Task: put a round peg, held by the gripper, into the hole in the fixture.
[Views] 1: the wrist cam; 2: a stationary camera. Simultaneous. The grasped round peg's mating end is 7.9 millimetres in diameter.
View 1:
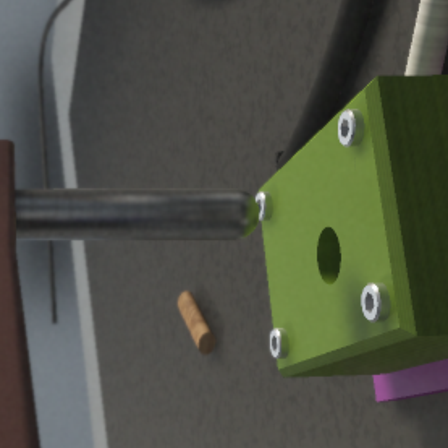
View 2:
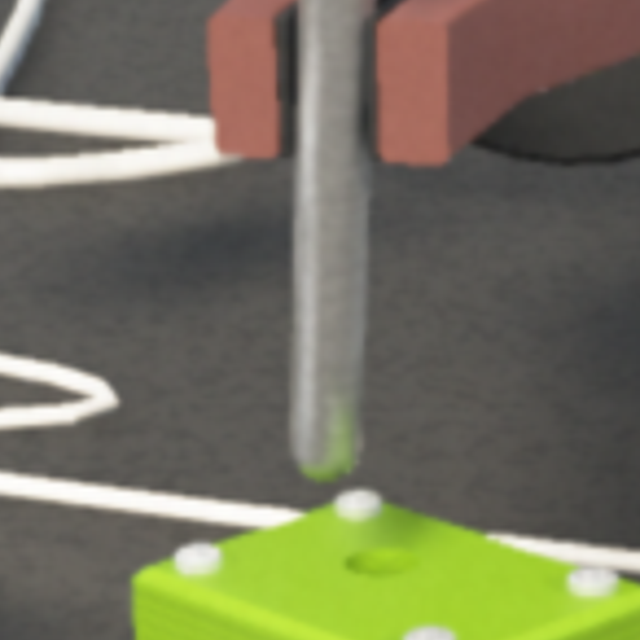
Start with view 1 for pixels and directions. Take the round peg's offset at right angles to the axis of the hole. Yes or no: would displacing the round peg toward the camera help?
No
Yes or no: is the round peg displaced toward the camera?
Yes
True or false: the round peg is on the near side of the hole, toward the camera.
True
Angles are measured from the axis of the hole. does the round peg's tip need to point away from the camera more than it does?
yes
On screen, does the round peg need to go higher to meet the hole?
No
